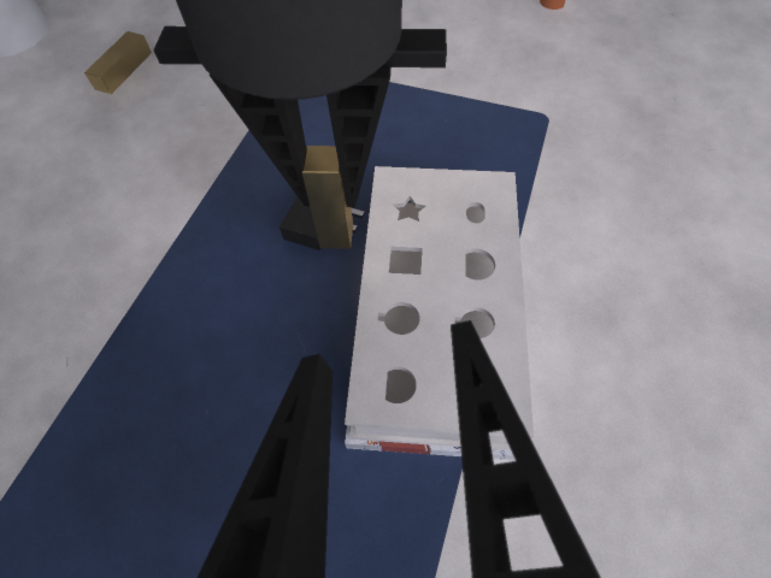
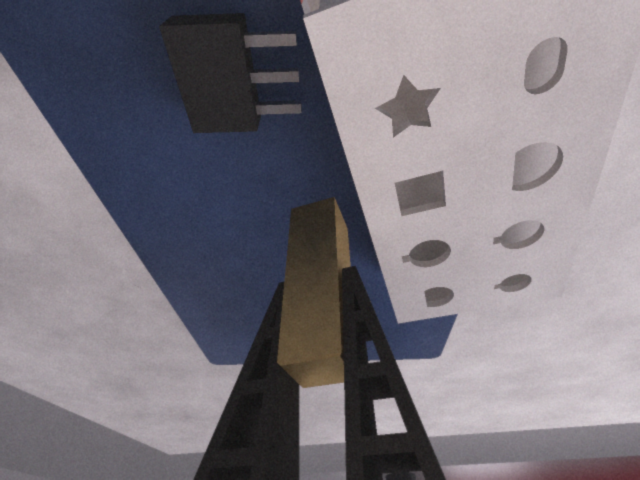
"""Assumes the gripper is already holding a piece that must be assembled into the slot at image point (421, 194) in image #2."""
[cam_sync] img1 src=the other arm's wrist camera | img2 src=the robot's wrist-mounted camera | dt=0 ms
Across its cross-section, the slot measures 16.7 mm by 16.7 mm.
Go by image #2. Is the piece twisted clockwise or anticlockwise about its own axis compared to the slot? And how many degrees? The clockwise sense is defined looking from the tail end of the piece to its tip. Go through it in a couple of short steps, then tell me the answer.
Across its tip, its midline runs from (301, 222) to (339, 212)
Matched to the slot, that would run from (300, 222) to (339, 213)
So it's rolled about 1° anticlockwise
=> anticlockwise, 1°
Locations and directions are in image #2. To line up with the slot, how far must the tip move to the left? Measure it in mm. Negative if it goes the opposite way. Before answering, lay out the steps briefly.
Tip at (320, 217), slot at (421, 194)
Gap along the axis ≈ 7.7 mm
Pushed straight in, it lands at (320, 204)
Its miss has a component of 101.2 px to the left
Scale that way ≈ 2.75 px/mm
Offset = 101.2 / 2.75 = 36.8 mm
=> -36.8
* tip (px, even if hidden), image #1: (337, 236)
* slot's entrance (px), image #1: (405, 260)
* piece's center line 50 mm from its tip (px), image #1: (324, 168)
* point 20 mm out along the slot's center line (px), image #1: (406, 237)
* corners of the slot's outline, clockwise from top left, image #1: (390, 246), (422, 247), (420, 274), (388, 272)
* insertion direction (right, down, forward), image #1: [0.02, 0.50, 0.86]
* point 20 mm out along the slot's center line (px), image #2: (433, 233)
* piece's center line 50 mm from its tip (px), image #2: (320, 349)
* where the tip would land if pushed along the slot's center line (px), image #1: (338, 245)
